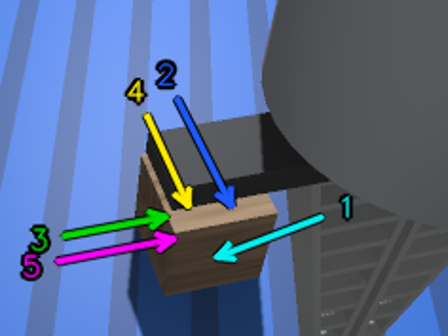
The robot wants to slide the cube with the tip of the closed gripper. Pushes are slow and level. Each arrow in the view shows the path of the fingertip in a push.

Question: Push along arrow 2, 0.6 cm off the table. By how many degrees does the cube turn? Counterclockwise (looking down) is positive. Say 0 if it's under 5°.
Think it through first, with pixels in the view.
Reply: The push goes from (177, 99) to (231, 205).
In the view, it goes mostly down.
The center of mass is at (201, 216). Projected to the push's height, it's at (197, 235).
The push's line passes right of the center of mass.
Pushing down, right of the center of mass, turns it clockwise.
Answer: -11
